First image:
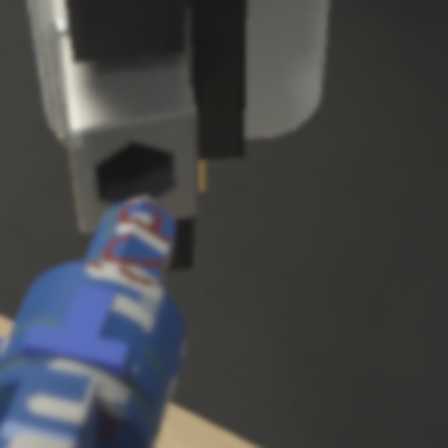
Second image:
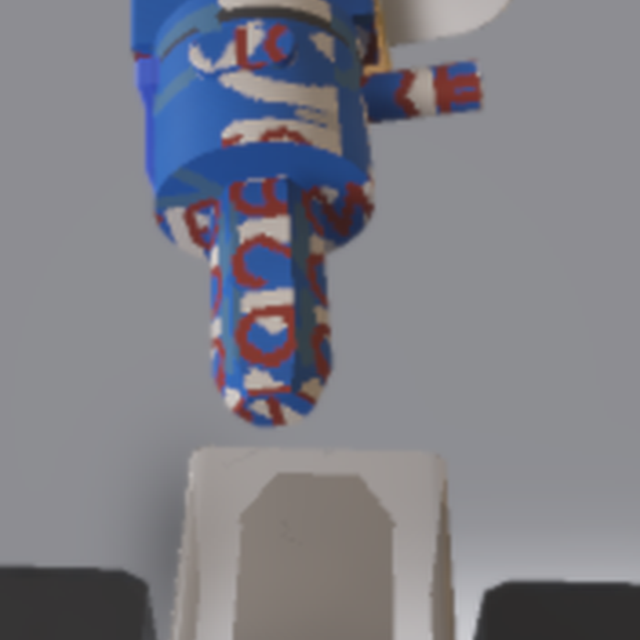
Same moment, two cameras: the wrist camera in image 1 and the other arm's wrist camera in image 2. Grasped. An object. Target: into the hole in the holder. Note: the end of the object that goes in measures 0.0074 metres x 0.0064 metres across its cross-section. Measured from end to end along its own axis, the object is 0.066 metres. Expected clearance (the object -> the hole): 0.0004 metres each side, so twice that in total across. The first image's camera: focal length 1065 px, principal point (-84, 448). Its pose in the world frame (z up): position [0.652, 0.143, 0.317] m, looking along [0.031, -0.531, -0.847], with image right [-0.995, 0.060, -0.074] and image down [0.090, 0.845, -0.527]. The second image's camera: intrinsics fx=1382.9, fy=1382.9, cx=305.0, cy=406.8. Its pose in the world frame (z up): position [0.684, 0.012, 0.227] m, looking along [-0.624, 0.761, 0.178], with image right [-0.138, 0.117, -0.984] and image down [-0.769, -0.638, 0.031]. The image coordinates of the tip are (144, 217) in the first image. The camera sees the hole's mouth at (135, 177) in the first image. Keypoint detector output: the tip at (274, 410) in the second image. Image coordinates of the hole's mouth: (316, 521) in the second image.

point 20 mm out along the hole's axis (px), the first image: (159, 326)
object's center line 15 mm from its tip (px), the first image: (102, 330)
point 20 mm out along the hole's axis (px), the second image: (322, 294)
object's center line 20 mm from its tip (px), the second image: (261, 144)
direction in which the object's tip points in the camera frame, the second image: [0.05, 0.89, -0.46]
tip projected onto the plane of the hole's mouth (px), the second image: (268, 521)
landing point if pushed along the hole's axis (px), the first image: (134, 155)
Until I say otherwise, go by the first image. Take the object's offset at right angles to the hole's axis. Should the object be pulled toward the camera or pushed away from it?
pushed
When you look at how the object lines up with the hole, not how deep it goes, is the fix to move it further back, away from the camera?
Yes
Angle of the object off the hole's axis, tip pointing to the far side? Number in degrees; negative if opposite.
6.1
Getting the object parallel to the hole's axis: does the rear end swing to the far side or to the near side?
far side
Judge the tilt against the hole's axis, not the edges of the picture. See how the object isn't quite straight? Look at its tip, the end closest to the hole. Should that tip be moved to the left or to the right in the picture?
Left
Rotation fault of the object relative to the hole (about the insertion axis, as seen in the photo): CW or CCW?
CW
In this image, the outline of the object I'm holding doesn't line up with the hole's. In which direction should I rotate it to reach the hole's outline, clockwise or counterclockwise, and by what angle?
Counterclockwise, 8.5°.
